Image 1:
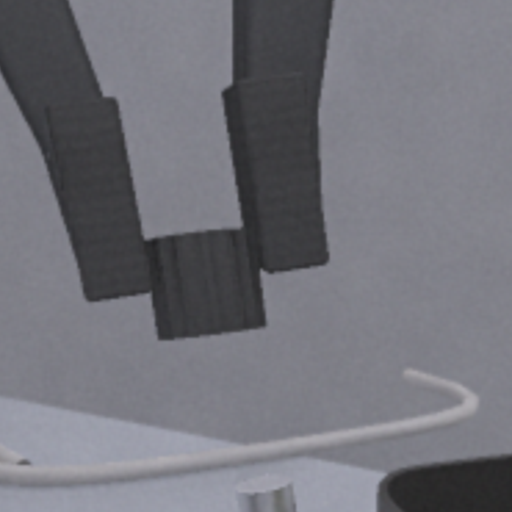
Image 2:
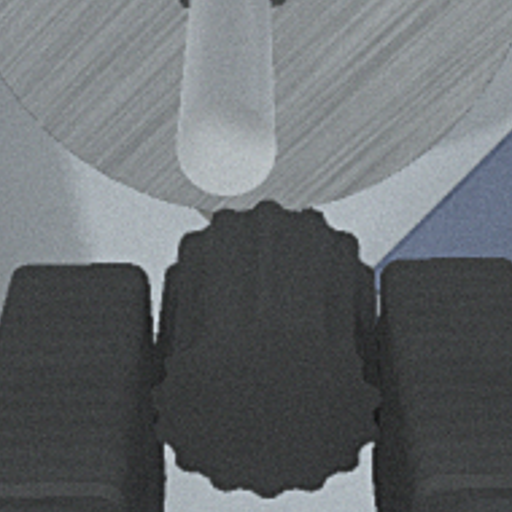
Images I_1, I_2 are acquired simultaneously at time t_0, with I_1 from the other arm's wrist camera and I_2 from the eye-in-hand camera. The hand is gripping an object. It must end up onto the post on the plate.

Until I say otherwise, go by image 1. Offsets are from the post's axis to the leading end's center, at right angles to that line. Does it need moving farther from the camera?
No.
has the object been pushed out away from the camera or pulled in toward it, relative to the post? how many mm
pushed out away from the camera, 0.7 mm
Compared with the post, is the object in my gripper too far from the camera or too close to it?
It's too far from the camera.
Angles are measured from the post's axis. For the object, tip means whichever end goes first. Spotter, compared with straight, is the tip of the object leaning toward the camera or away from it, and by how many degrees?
Toward the camera, 6.7°
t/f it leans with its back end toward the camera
false
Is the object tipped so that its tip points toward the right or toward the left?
Its tip points toward the left.
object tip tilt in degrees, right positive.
-1.6
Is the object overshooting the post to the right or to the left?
left
